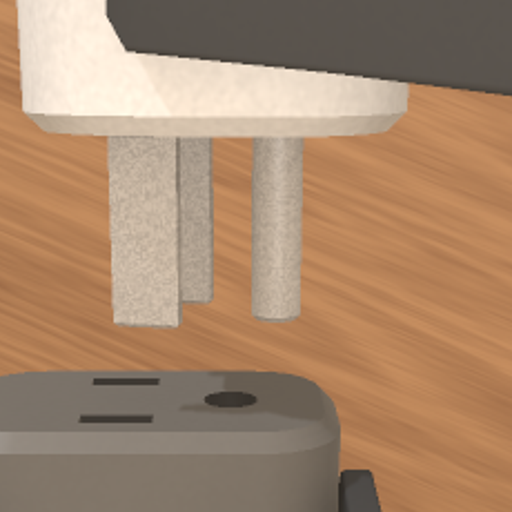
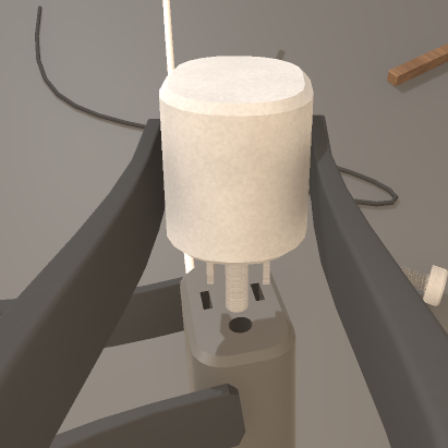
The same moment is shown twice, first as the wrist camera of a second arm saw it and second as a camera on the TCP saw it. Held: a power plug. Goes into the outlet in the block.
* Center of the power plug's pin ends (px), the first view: (216, 316)
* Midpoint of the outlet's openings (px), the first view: (172, 399)
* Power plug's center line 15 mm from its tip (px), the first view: (215, 157)
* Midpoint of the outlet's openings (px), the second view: (235, 308)
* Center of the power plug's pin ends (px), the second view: (237, 290)
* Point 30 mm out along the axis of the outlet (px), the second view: (230, 197)
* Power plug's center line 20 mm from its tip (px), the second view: (237, 212)
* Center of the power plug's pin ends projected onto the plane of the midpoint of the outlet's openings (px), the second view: (239, 320)
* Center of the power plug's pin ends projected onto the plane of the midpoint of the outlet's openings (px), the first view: (216, 399)
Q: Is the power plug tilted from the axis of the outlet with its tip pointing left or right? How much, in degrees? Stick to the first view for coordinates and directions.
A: 0°
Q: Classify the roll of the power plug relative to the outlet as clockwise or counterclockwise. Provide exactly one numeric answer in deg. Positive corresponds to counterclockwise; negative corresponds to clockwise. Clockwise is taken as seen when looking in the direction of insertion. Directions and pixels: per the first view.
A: -13
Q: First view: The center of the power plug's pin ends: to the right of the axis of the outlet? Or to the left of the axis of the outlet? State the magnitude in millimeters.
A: Right, 4 mm
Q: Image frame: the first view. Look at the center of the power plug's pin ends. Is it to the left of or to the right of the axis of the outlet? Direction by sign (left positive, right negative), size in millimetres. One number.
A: -4
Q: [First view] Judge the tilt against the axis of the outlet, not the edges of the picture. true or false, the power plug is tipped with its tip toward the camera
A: true
